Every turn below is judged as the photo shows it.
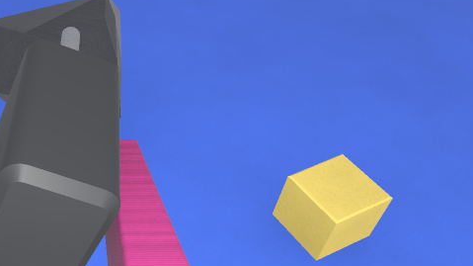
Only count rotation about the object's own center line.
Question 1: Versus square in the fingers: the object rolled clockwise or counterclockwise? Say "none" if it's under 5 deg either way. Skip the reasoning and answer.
clockwise
